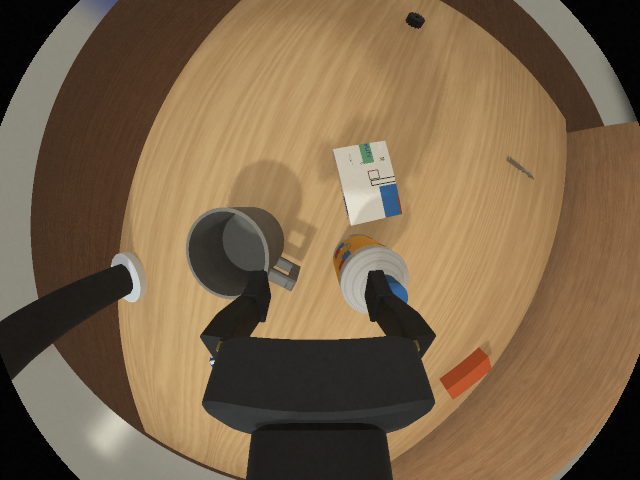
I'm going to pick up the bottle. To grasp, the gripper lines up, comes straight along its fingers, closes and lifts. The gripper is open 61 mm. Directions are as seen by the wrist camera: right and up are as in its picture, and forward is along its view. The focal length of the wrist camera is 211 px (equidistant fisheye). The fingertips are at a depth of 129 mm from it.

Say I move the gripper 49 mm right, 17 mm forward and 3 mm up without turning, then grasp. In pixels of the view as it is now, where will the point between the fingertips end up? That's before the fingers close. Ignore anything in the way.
(386, 274)

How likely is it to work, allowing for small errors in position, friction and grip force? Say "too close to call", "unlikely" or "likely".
too close to call

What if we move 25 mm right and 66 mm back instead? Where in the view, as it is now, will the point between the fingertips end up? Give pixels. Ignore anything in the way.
(391, 325)
